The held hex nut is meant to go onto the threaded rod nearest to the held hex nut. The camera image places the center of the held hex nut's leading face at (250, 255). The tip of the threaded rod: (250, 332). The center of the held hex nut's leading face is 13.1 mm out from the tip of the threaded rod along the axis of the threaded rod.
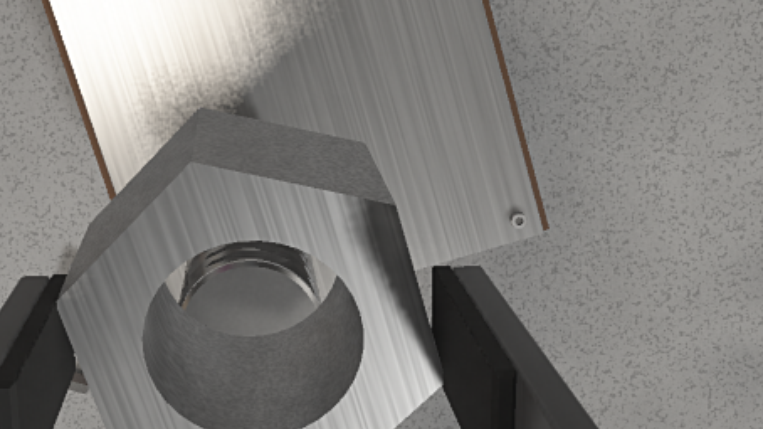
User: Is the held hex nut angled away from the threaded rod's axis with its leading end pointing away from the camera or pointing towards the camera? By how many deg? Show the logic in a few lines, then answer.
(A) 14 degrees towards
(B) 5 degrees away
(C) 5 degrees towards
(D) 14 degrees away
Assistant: Leading end at (250, 255)
20 mm back along its center line: (253, 340)
If it were straight, that would be at (251, 326)
The difference has a component of 14.5 px away from the camera
At about 8.49 px/mm, that's 14.5 / 8.49 = 1.7 mm
Its back end leans asin(1.7 / 20) = 5° that way, so its leading end points towards the camera
Answer: C

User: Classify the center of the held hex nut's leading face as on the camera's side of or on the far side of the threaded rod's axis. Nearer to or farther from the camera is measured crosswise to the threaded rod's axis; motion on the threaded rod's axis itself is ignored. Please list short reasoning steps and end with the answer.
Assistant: Leading end at (250, 255), threaded rod at (250, 332)
Gap along the axis ≈ 13.1 mm
Pushed straight on, it lands at (249, 222)
Its miss has a component of 110.2 px towards the camera
Scale that way ≈ 6.15 px/mm
Offset = 110.2 / 6.15 = 17.9 mm
Answer: camera's side
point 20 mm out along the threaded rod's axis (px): (252, 407)
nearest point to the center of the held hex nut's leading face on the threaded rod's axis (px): (251, 378)
